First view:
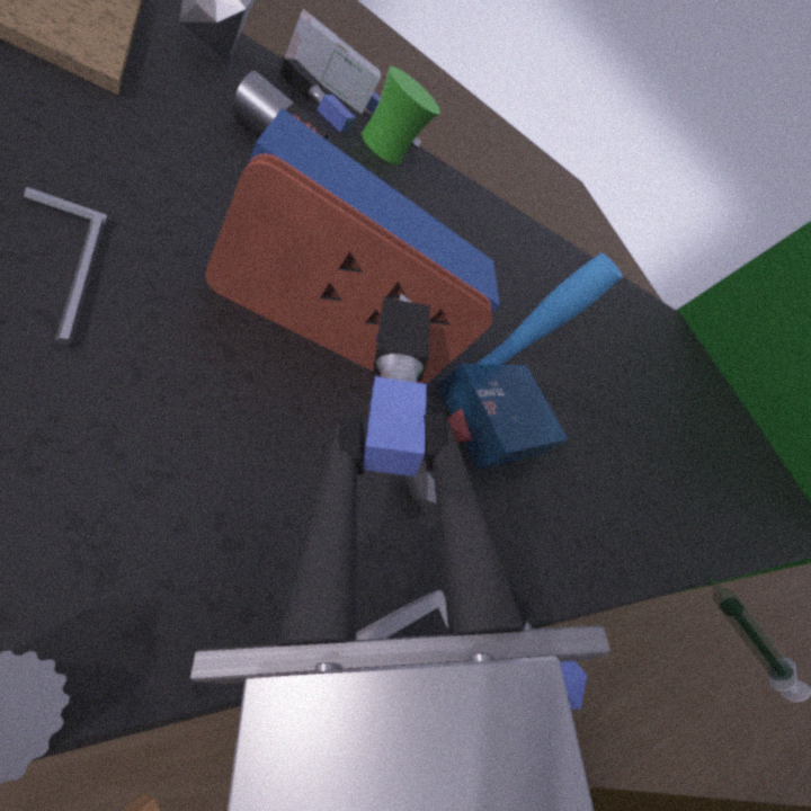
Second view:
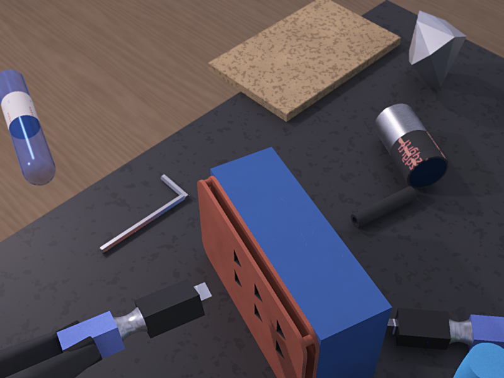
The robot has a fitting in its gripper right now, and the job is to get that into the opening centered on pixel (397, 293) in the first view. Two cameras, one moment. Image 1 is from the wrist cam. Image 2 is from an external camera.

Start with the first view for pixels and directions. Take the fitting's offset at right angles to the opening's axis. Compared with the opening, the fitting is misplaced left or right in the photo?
Right
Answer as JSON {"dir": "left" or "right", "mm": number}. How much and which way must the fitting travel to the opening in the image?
{"dir": "left", "mm": 4.1}
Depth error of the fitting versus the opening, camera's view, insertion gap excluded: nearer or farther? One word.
nearer
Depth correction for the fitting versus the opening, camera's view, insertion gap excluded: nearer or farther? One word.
farther
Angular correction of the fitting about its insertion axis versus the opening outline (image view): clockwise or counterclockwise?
clockwise
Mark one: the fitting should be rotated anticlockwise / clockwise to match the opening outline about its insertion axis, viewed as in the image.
clockwise
